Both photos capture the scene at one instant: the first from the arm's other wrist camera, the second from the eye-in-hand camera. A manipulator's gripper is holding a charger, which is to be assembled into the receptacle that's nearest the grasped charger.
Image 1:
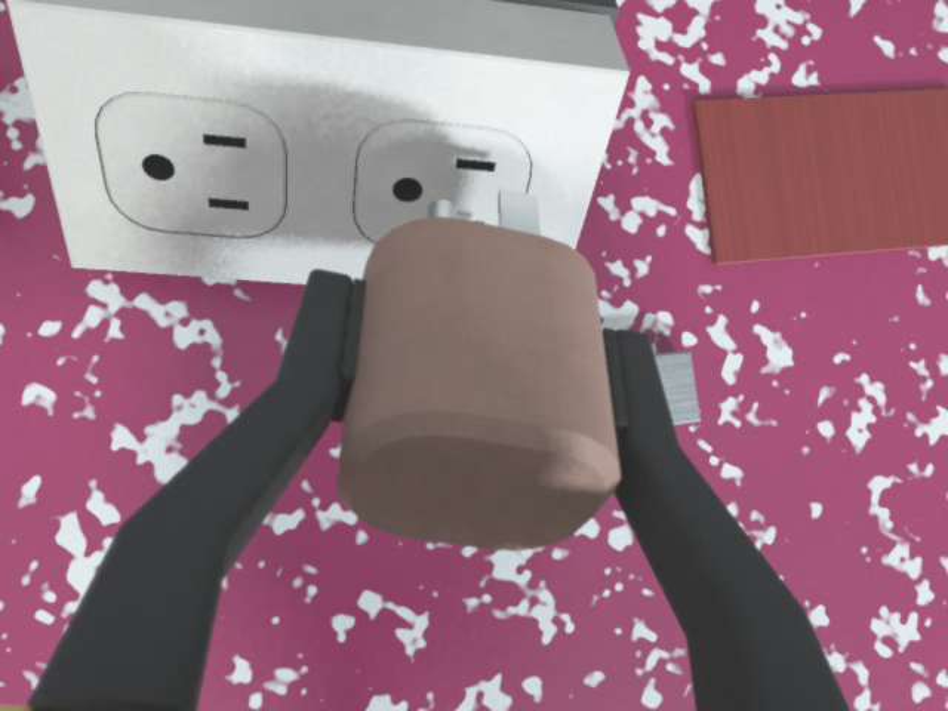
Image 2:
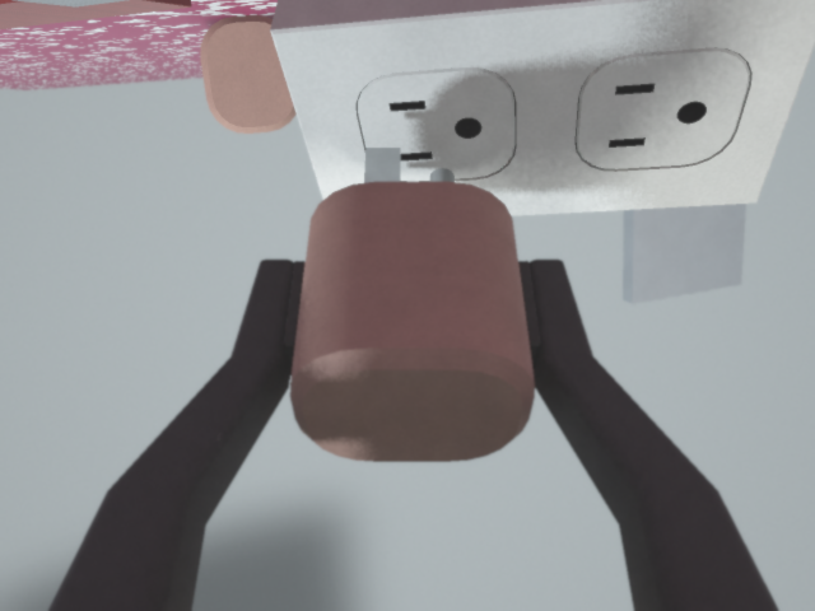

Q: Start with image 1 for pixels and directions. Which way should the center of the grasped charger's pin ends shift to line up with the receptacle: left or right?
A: Left
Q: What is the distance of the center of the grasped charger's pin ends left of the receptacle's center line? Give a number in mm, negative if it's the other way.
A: -5.6
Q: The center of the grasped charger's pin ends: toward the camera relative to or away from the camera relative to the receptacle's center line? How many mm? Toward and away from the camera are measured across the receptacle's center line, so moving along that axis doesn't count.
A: Toward, 1.6 mm
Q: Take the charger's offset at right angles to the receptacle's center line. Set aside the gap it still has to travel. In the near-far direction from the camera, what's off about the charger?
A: It's too near the camera.
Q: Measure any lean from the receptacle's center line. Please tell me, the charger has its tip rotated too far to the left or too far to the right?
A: Too far to the right.
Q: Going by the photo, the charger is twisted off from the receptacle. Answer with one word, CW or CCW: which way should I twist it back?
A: CCW
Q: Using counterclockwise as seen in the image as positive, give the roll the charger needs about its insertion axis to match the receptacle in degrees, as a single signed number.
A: 7.2
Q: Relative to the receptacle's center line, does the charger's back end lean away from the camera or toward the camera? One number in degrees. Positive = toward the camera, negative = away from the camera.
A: -3.0
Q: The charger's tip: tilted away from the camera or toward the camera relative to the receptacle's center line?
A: Toward
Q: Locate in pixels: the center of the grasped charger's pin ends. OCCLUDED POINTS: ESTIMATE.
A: (476, 216)
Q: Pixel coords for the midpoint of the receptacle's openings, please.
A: (441, 193)
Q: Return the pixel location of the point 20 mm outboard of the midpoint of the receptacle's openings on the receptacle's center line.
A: (445, 268)
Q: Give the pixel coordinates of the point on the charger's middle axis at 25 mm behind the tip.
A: (476, 329)
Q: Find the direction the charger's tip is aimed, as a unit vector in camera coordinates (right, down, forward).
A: [0.00, -0.77, 0.64]
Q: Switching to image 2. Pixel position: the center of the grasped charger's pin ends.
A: (411, 176)
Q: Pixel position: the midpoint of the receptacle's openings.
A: (437, 130)
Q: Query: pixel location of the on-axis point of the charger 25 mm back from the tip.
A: (411, 273)
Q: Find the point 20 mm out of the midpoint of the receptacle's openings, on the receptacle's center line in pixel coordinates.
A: (435, 205)
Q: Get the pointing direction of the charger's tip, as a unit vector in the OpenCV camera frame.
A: [0.00, -0.77, 0.64]
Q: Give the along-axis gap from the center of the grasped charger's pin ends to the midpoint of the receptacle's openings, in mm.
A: 9.3 mm
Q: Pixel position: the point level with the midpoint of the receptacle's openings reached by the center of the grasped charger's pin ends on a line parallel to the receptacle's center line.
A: (413, 142)
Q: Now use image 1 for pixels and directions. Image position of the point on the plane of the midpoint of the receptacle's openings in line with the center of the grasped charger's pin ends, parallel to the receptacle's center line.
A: (472, 183)
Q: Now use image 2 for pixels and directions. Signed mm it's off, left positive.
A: 4.7 mm
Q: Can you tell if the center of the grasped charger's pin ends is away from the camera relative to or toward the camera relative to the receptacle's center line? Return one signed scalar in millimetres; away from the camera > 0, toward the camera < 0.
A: 3.4
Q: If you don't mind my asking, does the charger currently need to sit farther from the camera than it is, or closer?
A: closer
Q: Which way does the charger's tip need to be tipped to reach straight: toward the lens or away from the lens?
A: Toward the lens, by 4.1°.
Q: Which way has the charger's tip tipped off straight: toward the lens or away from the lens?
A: Away from the lens, by 4.1°.
